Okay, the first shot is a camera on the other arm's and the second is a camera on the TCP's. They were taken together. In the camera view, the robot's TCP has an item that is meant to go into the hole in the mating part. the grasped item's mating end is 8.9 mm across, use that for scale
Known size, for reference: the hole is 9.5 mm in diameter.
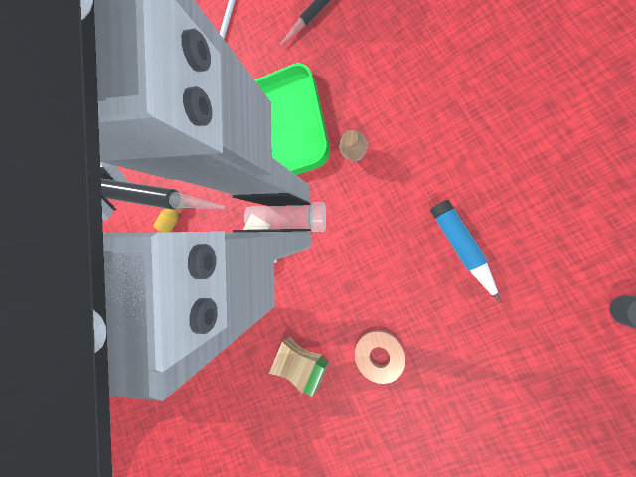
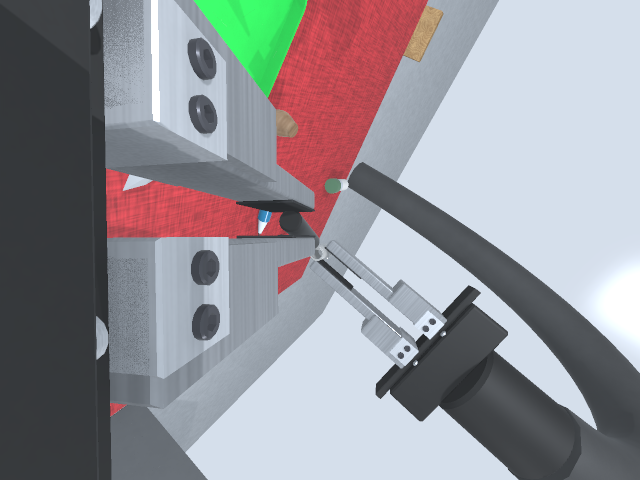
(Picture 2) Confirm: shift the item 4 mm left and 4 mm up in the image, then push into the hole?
No. That move goes the wrong way. Swing the item's back end 12° down in the image, pivoting on its tip. Move the item 4 mm left and 4 mm down in the image. Then guide it straight in.
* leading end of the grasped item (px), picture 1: (225, 207)
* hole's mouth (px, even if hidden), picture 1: (249, 218)
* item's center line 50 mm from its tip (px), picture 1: (151, 195)
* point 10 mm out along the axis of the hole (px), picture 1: (231, 218)
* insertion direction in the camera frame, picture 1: [0.99, -0.01, -0.14]
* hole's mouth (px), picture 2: (316, 253)
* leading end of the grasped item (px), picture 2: (318, 249)
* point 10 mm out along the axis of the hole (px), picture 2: (314, 254)
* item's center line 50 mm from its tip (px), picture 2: (306, 236)
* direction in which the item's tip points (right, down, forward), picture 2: [0.15, 0.19, 0.97]
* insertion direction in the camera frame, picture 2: [0.18, -0.01, 0.98]
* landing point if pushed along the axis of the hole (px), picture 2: (321, 248)
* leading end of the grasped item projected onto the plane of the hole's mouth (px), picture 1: (248, 206)
